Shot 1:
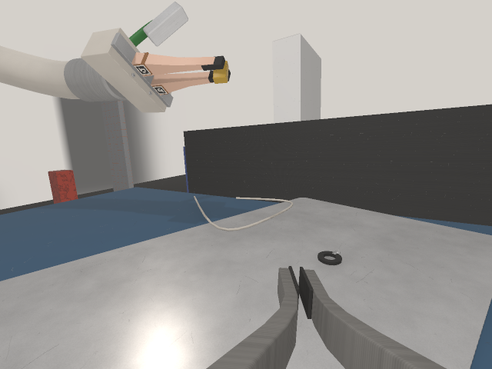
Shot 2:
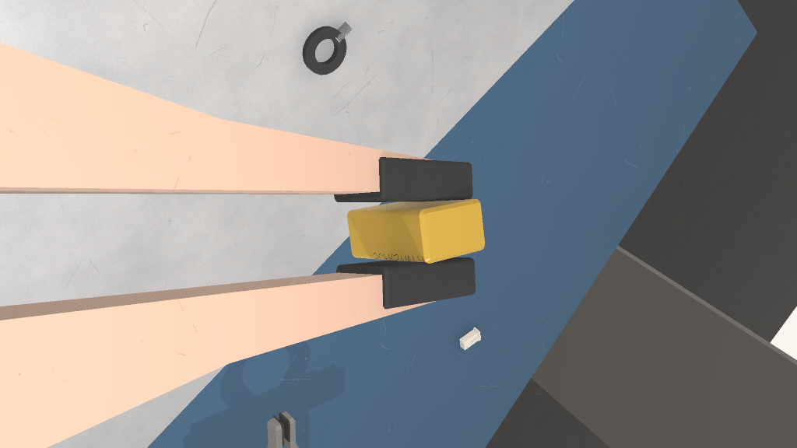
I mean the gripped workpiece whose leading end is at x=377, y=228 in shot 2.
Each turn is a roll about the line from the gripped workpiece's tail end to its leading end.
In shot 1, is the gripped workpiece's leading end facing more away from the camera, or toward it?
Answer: Toward
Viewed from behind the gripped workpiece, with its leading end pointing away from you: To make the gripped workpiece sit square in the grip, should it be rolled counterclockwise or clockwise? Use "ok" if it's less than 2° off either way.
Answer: Clockwise
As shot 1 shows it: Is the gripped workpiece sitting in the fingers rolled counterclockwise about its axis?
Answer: No
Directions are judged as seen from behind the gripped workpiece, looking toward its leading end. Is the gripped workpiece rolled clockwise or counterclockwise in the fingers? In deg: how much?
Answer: Counterclockwise, 7°
